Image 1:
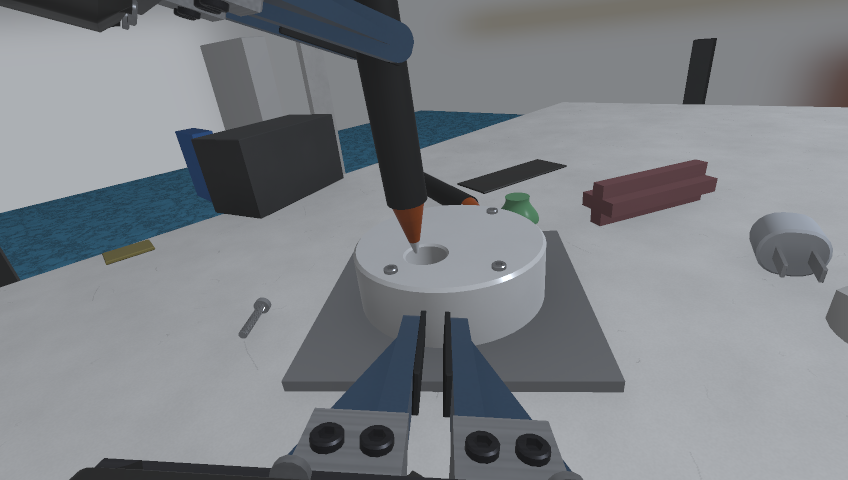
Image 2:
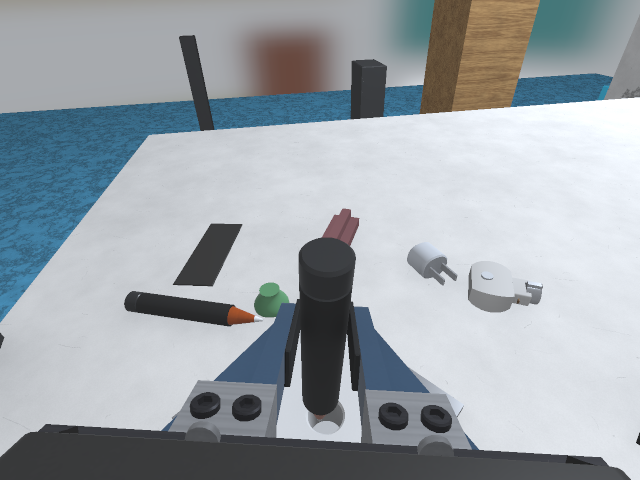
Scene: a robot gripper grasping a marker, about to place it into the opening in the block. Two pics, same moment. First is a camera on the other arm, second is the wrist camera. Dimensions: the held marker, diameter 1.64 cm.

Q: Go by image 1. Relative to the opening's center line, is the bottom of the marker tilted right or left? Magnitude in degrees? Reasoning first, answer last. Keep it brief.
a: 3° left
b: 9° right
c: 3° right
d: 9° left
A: Bottom at (416, 252)
50 mm back along its center line: (396, 139)
If it were straight, that would be at (402, 135)
The difference has a component of 6.8 px left
At about 2.69 px/mm, that's 6.8 / 2.69 = 2.5 mm
Its top leans asin(2.5 / 50) = 3° that way, so its bottom points right
Answer: c

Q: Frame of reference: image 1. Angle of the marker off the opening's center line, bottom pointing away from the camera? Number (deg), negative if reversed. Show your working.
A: If it were straight, the marker would be seen about 63° from end-on
It's seen about 58° from end-on
Its top leans 63 - 58 = 5° toward the camera, so its bottom points away from the camera
Answer: 5

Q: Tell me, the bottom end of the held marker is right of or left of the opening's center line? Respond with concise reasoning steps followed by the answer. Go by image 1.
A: Bottom at (416, 252), opening at (425, 253)
Gap along the axis ≈ 0.7 mm
Pushed straight in, it lands at (416, 253)
Its miss has a component of 9.2 px left
Scale that way ≈ 2.33 px/mm
Offset = 9.2 / 2.33 = 3.9 mm
Answer: Left
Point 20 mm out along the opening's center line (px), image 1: (421, 210)
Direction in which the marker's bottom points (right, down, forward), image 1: [0.13, 0.85, 0.51]
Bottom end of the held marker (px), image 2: (319, 419)
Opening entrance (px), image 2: (325, 414)
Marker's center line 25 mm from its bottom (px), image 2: (320, 396)
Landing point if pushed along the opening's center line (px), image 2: (319, 420)
